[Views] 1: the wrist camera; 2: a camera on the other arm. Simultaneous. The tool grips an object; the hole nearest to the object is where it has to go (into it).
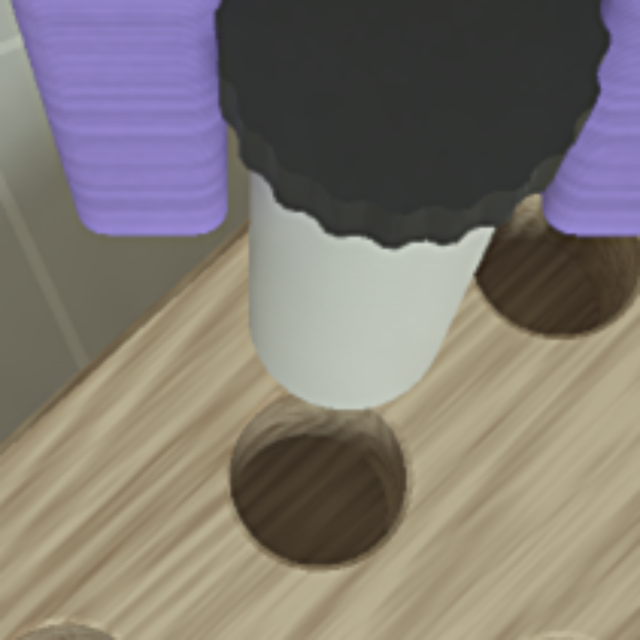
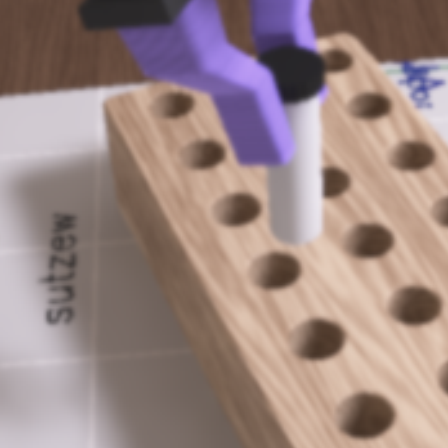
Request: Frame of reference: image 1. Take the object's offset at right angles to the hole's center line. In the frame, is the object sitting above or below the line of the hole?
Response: Above
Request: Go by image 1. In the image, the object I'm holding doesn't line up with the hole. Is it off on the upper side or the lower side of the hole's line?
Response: upper
